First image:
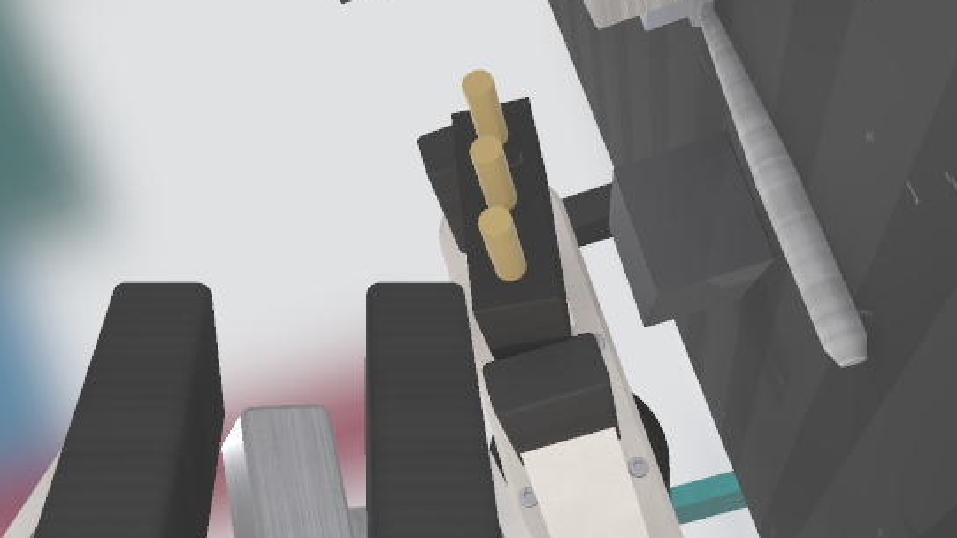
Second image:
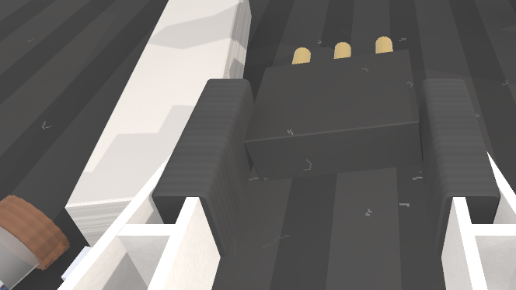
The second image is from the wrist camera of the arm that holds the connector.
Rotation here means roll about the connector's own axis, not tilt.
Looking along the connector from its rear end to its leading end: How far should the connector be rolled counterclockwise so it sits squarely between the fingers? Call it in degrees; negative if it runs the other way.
-8.8
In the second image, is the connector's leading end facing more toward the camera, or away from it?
away
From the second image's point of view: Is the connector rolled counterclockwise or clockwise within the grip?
counterclockwise
